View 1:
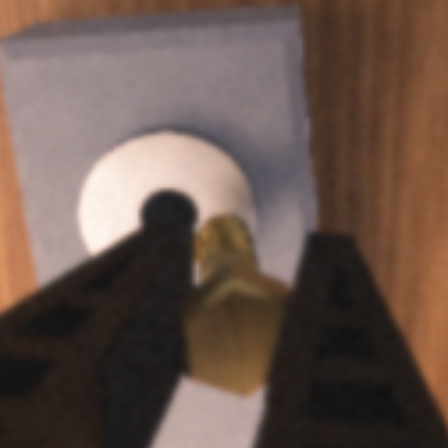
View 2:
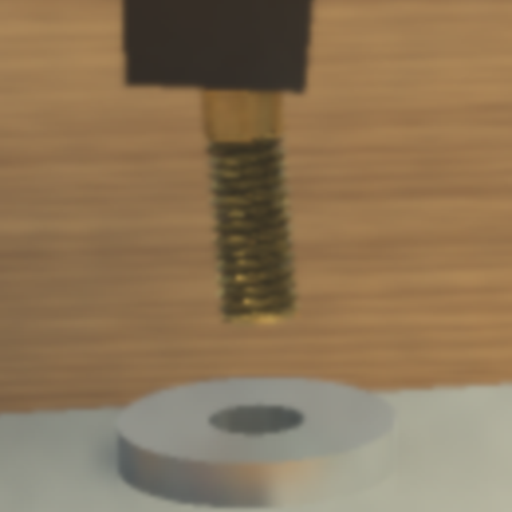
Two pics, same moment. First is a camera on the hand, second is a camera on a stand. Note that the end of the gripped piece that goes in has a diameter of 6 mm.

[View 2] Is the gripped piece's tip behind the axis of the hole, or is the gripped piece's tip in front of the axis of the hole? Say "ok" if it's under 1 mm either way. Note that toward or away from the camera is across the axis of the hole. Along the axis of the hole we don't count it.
Behind
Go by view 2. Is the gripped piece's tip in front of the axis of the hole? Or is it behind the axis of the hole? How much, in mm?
Behind, 7 mm
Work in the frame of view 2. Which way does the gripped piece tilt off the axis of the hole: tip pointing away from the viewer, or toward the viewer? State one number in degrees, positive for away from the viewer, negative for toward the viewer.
-7
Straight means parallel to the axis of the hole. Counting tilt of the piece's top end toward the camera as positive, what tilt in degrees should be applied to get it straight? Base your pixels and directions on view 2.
7°
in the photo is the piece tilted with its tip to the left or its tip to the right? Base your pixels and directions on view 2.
right
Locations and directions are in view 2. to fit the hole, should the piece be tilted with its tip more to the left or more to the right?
left
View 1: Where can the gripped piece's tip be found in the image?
(224, 237)
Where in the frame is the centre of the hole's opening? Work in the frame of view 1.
(169, 216)
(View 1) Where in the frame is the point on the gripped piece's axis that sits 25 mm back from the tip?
(238, 329)
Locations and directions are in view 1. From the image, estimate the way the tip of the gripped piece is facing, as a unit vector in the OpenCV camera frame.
[-0.26, -0.20, 0.94]
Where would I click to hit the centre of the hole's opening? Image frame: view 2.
(257, 419)
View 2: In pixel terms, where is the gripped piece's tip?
(259, 317)
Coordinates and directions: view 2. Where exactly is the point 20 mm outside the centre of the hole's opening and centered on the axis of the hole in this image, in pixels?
(250, 149)
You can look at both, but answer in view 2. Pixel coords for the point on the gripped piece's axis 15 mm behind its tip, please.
(242, 111)
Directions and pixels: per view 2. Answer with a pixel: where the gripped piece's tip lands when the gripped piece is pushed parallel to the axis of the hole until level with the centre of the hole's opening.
(261, 390)
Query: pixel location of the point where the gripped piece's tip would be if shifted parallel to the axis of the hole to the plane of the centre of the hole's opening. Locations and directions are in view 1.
(227, 219)
